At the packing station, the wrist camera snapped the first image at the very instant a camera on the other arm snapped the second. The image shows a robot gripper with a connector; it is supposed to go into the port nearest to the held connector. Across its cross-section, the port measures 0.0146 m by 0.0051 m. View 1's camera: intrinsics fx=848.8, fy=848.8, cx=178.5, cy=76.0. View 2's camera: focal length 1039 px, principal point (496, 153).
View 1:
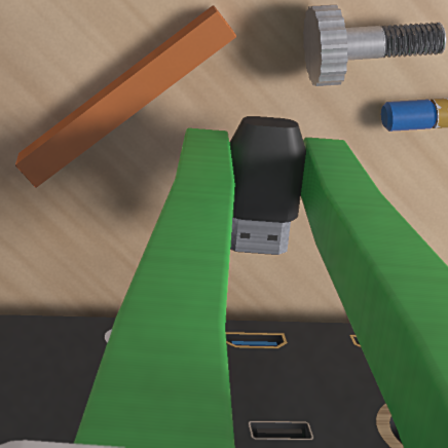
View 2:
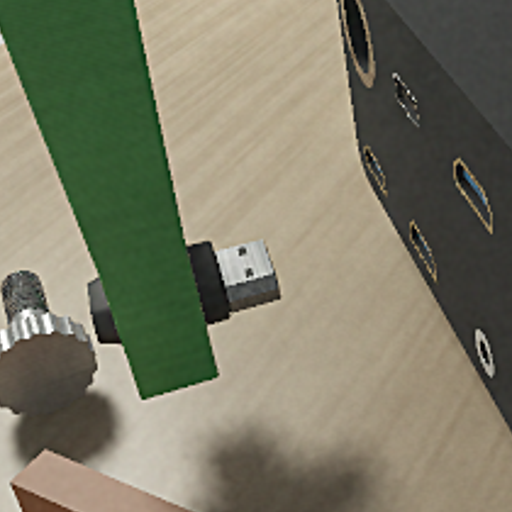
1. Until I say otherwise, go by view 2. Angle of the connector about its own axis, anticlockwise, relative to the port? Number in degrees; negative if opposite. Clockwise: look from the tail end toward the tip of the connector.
-5

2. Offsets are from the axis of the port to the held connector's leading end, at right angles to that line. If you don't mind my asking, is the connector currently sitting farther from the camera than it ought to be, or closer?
closer

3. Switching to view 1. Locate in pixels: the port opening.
(254, 340)

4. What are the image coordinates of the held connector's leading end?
(256, 249)

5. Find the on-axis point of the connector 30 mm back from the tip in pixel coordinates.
(270, 125)

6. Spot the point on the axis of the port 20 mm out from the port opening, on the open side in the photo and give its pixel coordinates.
(263, 267)

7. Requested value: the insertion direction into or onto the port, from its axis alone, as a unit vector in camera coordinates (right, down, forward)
[-0.08, 0.96, 0.27]

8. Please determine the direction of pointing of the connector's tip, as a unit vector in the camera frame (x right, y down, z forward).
[-0.08, 0.96, 0.27]

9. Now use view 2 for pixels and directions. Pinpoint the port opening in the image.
(422, 248)

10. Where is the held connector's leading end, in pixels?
(271, 264)

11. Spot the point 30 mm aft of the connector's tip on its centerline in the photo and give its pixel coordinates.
(98, 312)

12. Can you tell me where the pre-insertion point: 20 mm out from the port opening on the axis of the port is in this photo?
(323, 276)

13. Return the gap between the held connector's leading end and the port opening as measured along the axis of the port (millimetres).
29.3 mm

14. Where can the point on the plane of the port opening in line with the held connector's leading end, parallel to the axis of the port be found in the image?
(425, 222)

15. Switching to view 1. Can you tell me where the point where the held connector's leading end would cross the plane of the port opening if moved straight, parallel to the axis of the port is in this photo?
(243, 361)

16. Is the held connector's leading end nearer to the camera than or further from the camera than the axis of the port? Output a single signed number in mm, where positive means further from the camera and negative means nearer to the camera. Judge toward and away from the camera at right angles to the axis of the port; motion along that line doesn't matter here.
-9.5

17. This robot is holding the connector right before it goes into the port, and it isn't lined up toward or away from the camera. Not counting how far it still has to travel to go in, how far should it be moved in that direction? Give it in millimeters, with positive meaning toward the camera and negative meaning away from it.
-9.5 mm
